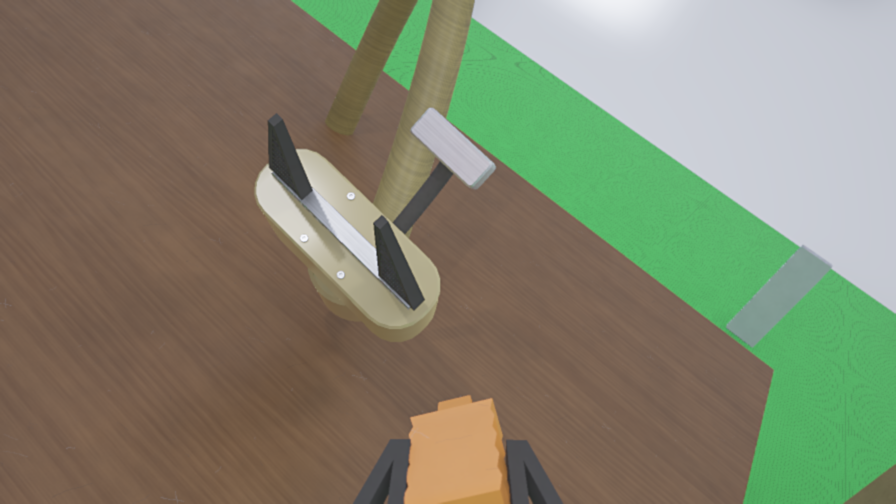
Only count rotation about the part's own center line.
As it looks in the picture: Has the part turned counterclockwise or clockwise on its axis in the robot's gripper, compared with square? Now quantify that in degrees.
Counterclockwise, 15°
